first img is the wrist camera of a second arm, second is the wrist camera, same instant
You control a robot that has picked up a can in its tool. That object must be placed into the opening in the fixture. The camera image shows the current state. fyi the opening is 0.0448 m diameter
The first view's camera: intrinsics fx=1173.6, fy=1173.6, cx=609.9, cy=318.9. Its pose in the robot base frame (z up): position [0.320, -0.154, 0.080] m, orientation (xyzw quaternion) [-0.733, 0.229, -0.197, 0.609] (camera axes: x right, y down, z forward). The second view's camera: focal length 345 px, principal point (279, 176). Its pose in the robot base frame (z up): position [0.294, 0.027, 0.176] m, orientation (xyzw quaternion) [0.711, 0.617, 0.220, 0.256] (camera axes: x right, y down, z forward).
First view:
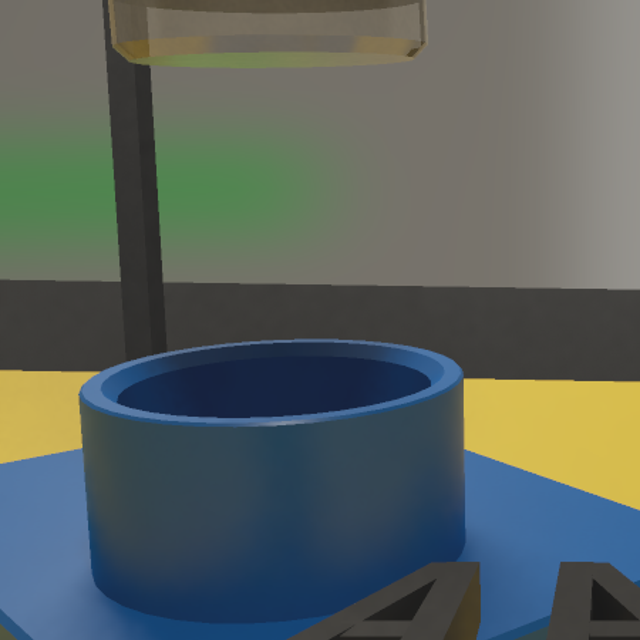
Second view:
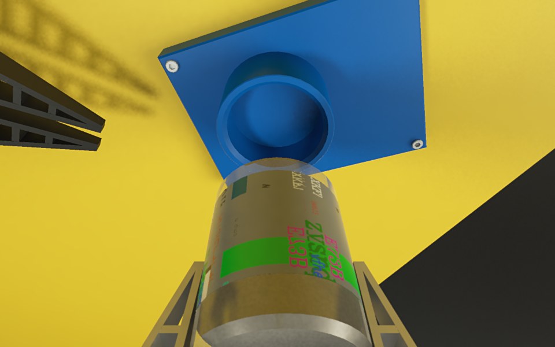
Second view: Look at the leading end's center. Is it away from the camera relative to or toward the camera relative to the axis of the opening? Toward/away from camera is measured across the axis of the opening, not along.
away

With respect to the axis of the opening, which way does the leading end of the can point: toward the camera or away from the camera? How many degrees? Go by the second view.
1° away

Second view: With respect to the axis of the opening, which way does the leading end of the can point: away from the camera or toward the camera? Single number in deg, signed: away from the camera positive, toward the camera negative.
1

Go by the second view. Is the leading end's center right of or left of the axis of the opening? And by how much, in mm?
1.0 mm right

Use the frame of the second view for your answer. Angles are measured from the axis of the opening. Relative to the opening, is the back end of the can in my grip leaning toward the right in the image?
Yes

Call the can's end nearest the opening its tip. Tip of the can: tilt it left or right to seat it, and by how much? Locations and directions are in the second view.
Right by 2°

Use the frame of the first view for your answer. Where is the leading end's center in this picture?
(276, 60)

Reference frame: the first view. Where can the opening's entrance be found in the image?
(279, 374)

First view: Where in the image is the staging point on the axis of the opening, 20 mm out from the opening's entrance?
(273, 240)

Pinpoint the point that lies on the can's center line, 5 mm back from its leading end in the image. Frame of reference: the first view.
(273, 24)

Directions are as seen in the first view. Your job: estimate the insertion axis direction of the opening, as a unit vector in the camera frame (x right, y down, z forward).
[-0.01, 0.98, 0.18]

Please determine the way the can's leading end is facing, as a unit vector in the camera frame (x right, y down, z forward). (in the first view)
[0.02, 0.99, 0.16]

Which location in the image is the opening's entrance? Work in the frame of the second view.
(275, 131)

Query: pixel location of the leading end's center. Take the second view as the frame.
(276, 203)

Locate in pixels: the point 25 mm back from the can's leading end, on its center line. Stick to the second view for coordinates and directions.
(278, 259)

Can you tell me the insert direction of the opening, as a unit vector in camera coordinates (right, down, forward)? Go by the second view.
[0.00, -0.64, 0.77]

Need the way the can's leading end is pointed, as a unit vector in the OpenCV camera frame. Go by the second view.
[-0.03, -0.62, 0.79]

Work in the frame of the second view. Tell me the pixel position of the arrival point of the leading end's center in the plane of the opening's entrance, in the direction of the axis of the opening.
(277, 134)

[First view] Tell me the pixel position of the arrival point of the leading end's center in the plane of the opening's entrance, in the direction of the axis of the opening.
(288, 372)
